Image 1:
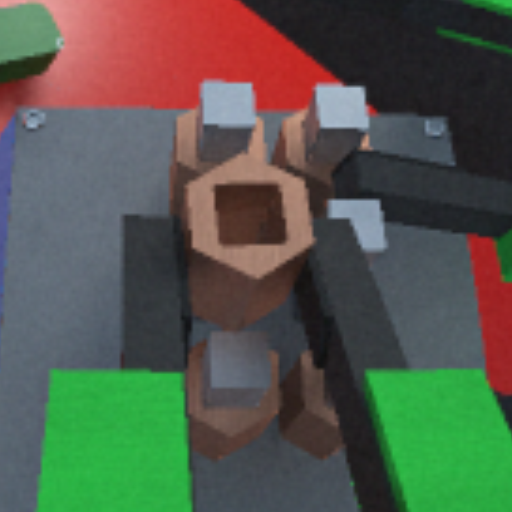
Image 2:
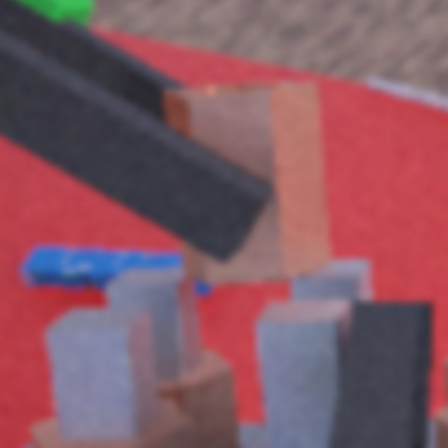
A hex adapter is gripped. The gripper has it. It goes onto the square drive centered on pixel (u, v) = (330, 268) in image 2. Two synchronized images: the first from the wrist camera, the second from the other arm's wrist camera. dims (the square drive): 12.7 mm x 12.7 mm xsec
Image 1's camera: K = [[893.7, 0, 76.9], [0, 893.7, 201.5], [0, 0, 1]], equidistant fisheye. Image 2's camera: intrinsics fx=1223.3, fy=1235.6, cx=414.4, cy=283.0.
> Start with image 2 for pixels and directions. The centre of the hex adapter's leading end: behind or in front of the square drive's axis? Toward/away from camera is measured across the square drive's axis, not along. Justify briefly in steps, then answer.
Image 2: leading end at [256, 268], square drive at [330, 268]
Image 1: leading end at [229, 277], square drive at [235, 222]
Let g be the gap along the axis, d the offset away from image 2's camera, and s the offset to the right in image 2
s ≈ -12.9 mm
In image 2 it looks 1.0 mm out along the axis: 0.98 g + 0.21 d + 0.01 s = 1.0
In image 1 it looks 2.3 mm across the axis (right is positive): -0.88 d - 0.47 s = 2.3
Solving: g = 0.2 mm, d = 4.3 mm
Final answer: Behind
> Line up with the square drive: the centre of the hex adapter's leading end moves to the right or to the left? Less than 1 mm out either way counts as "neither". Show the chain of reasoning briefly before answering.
Leading end at [256, 268], square drive at [330, 268]
Gap along the axis ≈ 0.2 mm
Pushed straight on, it lands at [256, 269]
Its miss has a component of 73.4 px to the left
Scale that way ≈ 5.69 px/mm
Offset = 73.4 / 5.69 = 12.9 mm
Final answer: Right
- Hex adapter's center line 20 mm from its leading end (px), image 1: [242, 239]
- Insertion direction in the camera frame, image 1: [0.03, 0.46, 0.89]
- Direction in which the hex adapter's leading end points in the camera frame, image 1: [0.03, 0.46, 0.89]
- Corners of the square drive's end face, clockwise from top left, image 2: [300, 262], [370, 259], [361, 275], [288, 278]
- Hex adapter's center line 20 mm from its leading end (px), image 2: [246, 155]
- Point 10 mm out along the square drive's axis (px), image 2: [325, 211]
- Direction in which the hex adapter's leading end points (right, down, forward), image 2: [0.06, 0.97, 0.23]
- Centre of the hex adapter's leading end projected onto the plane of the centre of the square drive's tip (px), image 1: [229, 277]
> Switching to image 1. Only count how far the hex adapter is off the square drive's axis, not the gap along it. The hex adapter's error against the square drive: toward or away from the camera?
Toward
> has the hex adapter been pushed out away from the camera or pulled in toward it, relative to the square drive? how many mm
pulled in toward the camera, 13.4 mm
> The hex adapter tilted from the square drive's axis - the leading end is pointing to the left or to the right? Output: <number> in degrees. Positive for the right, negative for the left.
0
